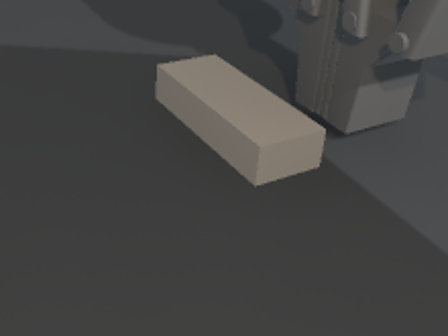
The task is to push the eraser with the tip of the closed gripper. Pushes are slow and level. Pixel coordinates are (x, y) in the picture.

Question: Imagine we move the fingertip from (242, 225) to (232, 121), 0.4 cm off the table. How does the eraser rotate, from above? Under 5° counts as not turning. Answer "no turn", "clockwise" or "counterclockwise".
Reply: counterclockwise
